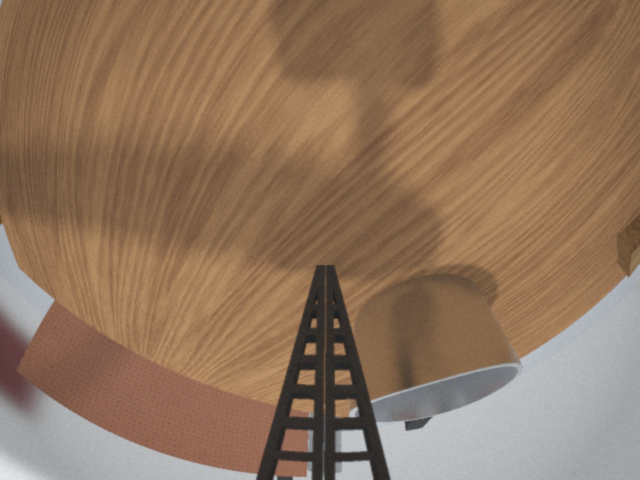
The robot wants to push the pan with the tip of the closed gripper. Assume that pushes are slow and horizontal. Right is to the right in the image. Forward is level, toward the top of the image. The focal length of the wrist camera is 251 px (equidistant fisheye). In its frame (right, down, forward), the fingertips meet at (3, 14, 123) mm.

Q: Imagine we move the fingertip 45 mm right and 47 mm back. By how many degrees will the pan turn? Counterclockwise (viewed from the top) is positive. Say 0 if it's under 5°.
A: 0

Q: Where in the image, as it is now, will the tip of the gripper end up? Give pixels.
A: (394, 319)

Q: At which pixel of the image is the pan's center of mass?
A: (426, 355)

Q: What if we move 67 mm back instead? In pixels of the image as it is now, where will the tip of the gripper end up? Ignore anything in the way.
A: (323, 335)

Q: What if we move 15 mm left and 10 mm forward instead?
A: (293, 253)
